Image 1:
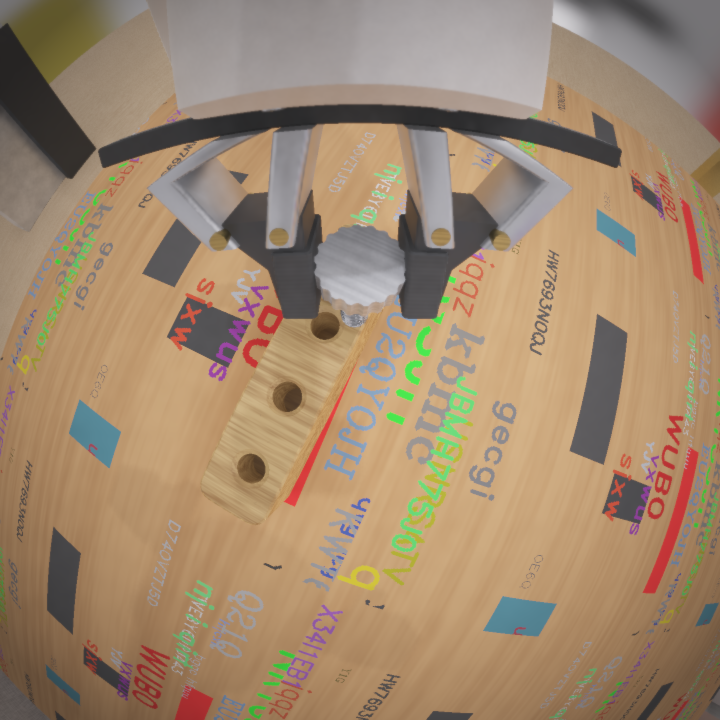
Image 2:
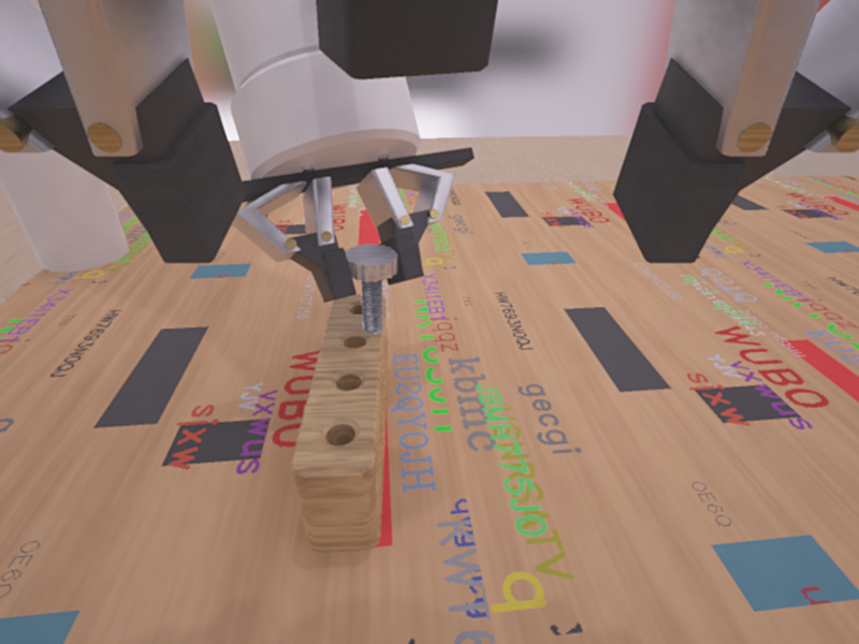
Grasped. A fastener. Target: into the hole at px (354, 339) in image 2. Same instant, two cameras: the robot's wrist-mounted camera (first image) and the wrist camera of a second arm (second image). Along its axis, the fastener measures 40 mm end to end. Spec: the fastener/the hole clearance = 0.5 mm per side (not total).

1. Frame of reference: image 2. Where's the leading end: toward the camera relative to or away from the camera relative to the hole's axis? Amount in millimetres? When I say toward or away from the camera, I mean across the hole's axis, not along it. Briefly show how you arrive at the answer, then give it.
Image 2: leading end at [372, 329], hole at [354, 339]
Image 1: leading end at [354, 314], hole at [324, 324]
Let g be the gap along the axis, d the offset away from image 2's camera, and s the offset to the right in image 2
s ≈ 9.0 mm
In image 2 it looks 4.0 mm out along the axis: 0.82 g + 0.57 d - 0.01 s = 4.0
In image 1 it looks 11.3 mm across the axis (right is positive): 0.57 d + 0.82 s = 11.3
Solving: g = 0.2 mm, d = 6.9 mm
So: 6.9 mm away
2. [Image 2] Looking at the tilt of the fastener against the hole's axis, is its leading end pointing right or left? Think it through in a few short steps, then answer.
Leading end at [372, 329]
30 mm back along its center line: [371, 274]
If it were straight, that would be at [368, 274]
The difference has a component of 2.3 px right
At about 2.21 px/mm, that's 2.3 / 2.21 = 1.0 mm
Its top leans asin(1.0 / 30) = 2° that way, so its leading end points left
So: Left
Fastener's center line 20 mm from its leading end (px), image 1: [356, 293]
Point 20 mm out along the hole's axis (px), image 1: [319, 303]
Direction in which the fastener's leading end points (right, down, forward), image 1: [-0.06, 0.21, 0.98]
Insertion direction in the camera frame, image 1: [-0.02, 0.21, 0.98]
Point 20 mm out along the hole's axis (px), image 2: [351, 303]
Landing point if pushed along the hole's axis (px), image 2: [372, 329]
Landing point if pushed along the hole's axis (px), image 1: [354, 315]
